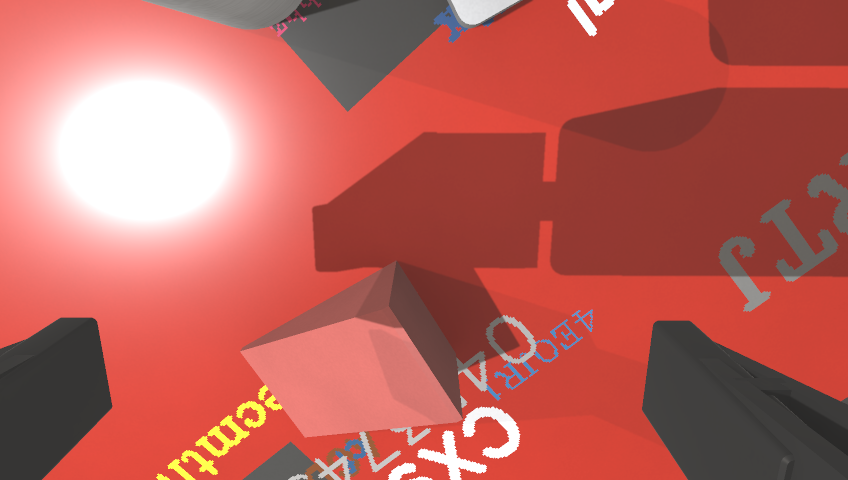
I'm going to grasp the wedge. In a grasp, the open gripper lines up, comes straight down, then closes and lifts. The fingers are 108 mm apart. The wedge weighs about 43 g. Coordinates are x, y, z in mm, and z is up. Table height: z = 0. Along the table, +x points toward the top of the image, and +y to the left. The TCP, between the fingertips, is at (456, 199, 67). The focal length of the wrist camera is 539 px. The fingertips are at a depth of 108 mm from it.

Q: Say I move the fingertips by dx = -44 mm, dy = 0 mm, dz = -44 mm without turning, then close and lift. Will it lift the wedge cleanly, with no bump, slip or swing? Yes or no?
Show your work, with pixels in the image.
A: Open fingertips: (214, 421) and (573, 423)
Their height above the table: 23 mm
Way in: clear.
The fingers overlap it by 12 mm from their tips.
They meet a corner or a slope.
That's too steep for friction to hold.
Answer: No
